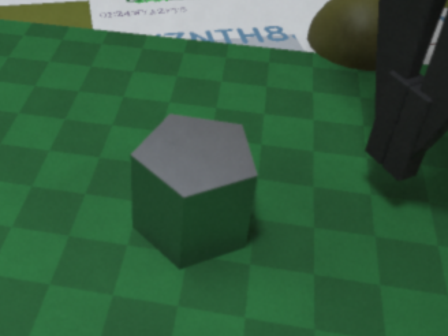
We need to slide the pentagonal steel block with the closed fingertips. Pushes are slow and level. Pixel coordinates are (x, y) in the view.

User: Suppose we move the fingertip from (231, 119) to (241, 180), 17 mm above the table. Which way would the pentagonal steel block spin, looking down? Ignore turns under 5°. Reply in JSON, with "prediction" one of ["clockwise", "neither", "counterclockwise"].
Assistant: {"prediction": "clockwise"}
